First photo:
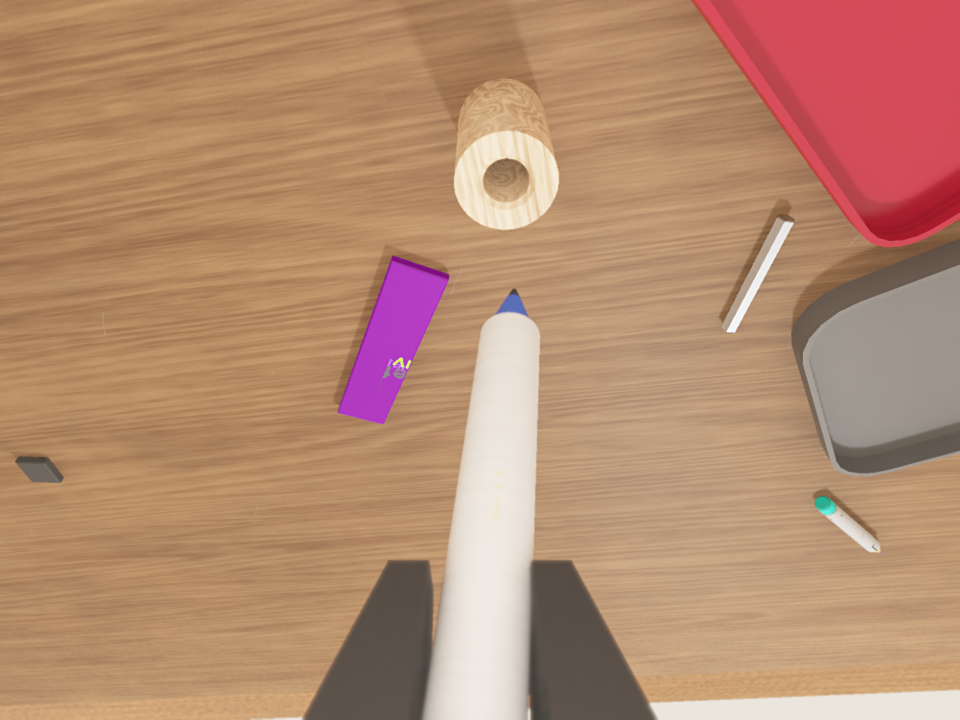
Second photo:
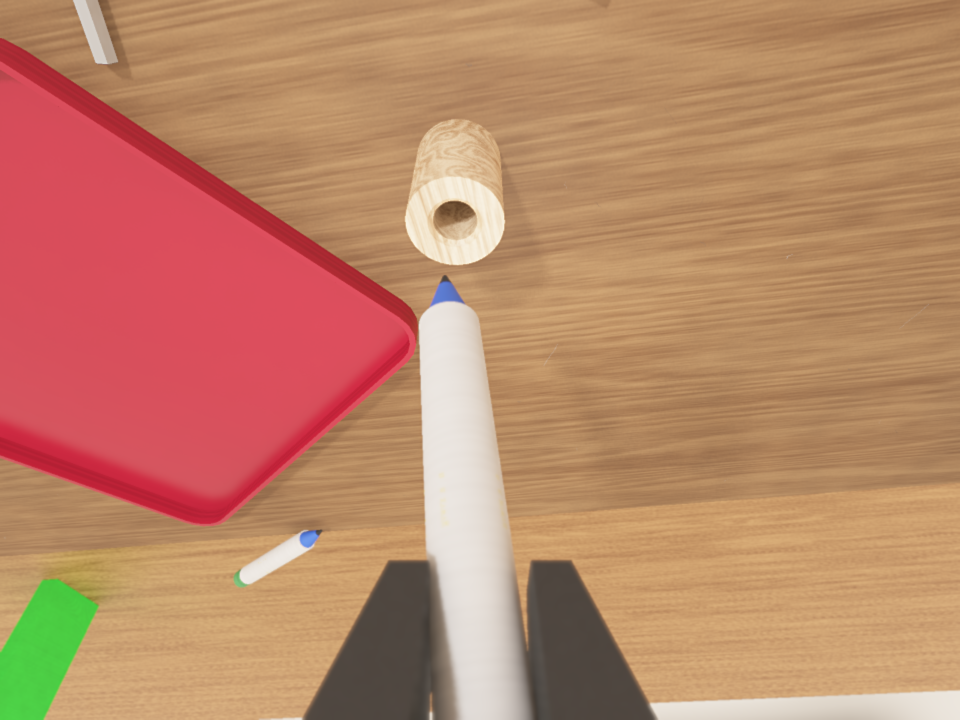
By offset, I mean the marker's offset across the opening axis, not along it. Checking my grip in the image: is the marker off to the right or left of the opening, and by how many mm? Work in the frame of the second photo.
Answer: Left, 2 mm

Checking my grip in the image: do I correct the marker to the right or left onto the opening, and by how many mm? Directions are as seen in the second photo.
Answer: Right, 2 mm

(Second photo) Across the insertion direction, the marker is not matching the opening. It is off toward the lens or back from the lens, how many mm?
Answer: Toward the lens, 8 mm.

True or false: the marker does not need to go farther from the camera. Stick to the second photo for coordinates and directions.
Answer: False

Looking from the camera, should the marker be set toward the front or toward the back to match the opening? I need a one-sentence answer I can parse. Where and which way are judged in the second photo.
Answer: It should be set toward the back.

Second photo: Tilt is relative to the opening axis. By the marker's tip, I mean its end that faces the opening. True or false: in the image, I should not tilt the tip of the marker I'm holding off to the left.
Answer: True

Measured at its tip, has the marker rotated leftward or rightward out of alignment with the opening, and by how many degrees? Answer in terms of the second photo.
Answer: Leftward, 6°
